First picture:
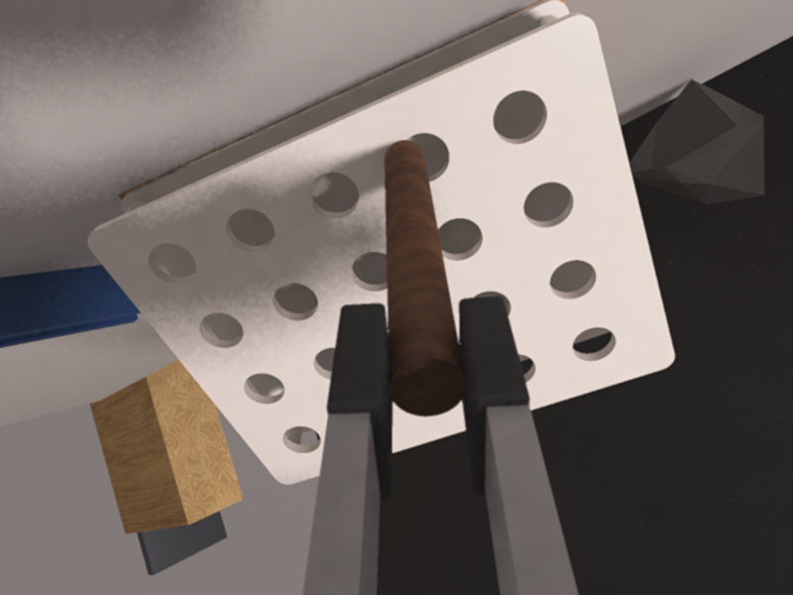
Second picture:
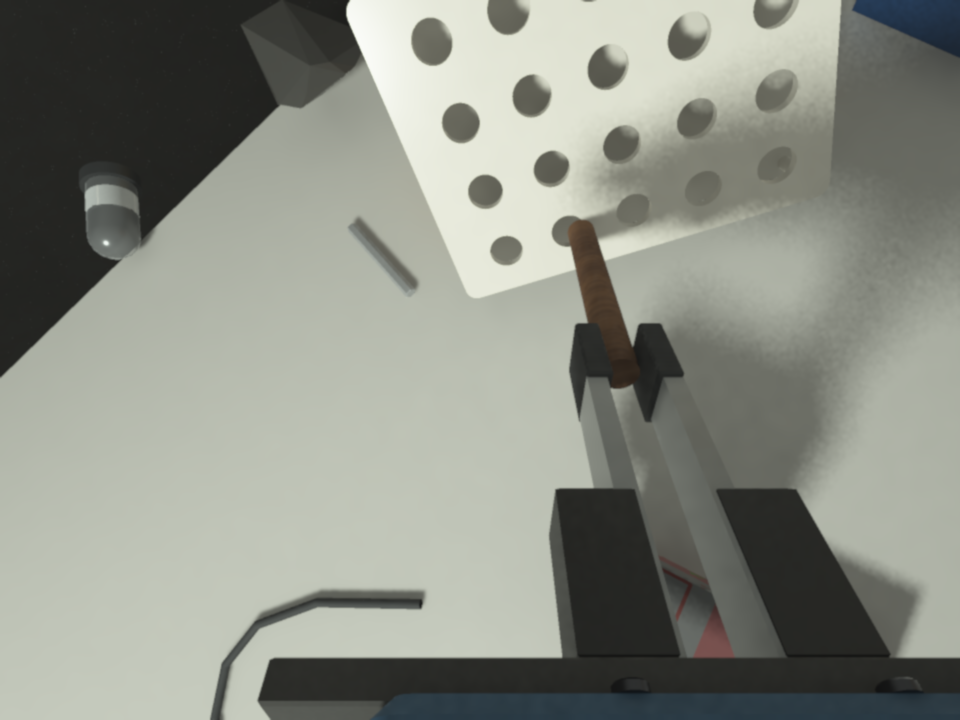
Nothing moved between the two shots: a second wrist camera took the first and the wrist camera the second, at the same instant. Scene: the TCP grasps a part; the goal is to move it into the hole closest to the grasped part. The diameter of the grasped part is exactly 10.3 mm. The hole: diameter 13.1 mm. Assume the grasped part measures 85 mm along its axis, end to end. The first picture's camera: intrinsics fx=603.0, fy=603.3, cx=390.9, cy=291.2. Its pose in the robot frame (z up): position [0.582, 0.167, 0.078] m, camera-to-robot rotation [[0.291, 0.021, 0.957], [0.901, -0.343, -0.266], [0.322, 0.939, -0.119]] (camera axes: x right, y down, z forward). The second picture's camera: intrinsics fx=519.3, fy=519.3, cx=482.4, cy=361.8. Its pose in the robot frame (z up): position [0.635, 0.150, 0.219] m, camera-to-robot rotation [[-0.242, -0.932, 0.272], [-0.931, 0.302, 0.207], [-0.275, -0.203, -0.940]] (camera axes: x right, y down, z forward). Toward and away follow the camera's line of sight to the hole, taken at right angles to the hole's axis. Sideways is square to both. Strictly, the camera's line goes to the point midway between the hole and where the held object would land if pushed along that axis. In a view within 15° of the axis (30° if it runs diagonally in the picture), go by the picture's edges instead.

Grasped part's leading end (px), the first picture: (404, 159)
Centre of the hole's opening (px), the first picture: (423, 158)
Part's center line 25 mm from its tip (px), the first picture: (408, 200)
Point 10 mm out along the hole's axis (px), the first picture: (425, 173)
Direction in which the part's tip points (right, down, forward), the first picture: [-0.02, -0.54, 0.84]
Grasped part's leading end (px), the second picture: (580, 231)
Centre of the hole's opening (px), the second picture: (568, 231)
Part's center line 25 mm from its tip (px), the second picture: (589, 262)
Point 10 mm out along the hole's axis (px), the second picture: (571, 243)
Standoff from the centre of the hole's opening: 0.0002 m
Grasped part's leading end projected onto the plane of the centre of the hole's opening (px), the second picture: (580, 231)
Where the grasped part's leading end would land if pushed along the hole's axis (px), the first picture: (404, 159)
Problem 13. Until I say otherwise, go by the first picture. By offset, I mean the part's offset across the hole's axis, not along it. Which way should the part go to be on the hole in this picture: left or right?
right
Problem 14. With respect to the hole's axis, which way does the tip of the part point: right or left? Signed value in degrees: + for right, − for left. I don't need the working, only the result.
-1
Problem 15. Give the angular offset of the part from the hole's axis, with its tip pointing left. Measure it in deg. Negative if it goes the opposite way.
+1
